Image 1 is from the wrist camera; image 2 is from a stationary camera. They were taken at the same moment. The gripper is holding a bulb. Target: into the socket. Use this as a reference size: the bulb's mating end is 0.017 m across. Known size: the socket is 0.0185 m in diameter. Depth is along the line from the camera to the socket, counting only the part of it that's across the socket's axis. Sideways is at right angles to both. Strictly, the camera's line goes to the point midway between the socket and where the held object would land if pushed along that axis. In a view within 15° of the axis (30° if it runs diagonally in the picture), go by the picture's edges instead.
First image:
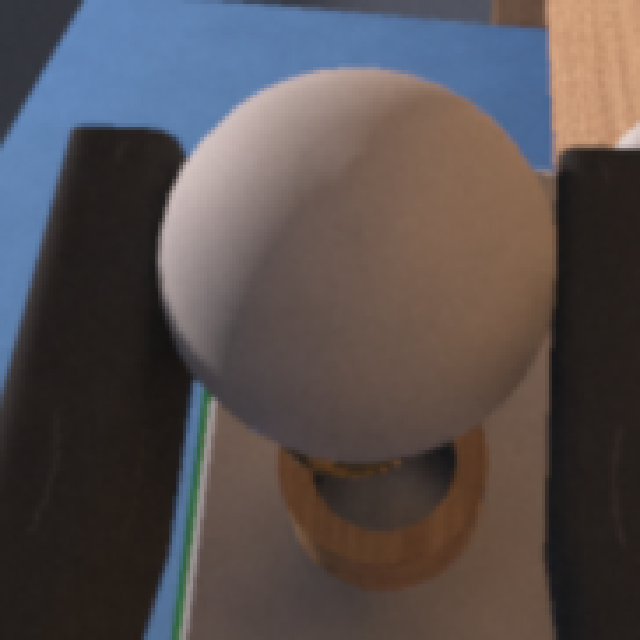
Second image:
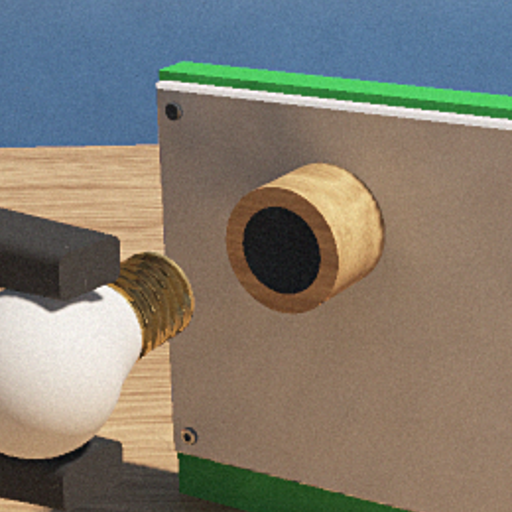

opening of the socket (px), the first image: (384, 460)
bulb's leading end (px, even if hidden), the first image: (349, 401)
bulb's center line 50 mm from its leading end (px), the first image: (373, 184)
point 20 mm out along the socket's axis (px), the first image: (380, 413)
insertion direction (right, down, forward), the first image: [-0.14, 0.35, 0.92]
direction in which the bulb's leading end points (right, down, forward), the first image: [-0.21, 0.33, 0.92]
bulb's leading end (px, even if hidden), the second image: (159, 291)
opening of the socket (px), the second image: (281, 250)
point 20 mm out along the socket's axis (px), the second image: (226, 280)
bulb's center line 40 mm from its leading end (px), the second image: (19, 380)
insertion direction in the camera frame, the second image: [0.56, -0.22, 0.80]
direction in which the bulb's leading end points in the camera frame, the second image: [0.57, -0.29, 0.77]
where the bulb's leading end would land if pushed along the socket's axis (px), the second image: (263, 236)
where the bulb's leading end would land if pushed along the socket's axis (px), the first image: (362, 489)
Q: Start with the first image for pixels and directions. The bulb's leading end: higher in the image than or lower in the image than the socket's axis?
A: lower
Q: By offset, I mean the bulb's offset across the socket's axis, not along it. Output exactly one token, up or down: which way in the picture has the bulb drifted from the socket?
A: down
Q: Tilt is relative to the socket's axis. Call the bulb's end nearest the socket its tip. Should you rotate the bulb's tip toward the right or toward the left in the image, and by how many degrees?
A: Toward the right, 4°
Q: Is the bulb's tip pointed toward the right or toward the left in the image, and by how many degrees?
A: Toward the left, 4°
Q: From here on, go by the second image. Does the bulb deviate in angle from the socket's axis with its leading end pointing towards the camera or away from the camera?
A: towards
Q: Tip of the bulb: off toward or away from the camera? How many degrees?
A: Toward, 3°
